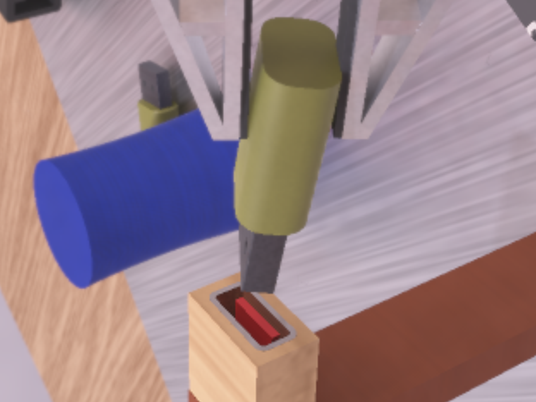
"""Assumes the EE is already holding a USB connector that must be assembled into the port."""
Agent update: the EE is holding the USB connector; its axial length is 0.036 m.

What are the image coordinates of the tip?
(255, 260)
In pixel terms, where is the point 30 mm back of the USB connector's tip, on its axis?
(291, 91)
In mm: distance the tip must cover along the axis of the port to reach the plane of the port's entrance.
12 mm
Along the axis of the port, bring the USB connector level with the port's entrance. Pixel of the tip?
(253, 328)
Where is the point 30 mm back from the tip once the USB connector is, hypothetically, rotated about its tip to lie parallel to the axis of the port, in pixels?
(260, 69)
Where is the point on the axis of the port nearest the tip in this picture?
(253, 247)
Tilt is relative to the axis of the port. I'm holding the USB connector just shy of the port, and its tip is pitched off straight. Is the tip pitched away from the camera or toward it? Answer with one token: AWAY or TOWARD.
AWAY
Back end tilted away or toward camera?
toward
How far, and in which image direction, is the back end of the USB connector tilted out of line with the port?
7.3° to the right
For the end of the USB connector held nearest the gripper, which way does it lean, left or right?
right
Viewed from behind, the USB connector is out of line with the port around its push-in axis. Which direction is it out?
Clockwise
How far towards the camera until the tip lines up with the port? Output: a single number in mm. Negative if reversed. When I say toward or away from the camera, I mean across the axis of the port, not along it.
-3
